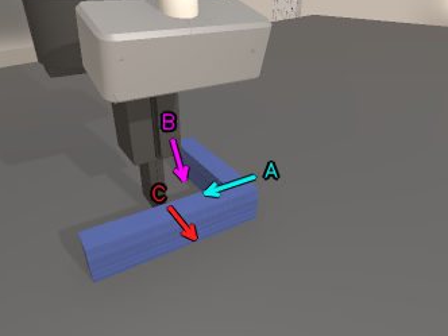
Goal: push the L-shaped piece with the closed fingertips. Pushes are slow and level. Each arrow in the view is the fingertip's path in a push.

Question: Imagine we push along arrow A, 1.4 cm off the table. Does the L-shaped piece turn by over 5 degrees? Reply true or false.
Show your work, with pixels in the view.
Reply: The push goes from (253, 177) to (206, 193).
In the view, it goes mostly left.
The center of mass is at (190, 199).
The push's line passes through the center of mass.
Pushing left, through the center of mass, slides it with almost no turn.
Answer: false
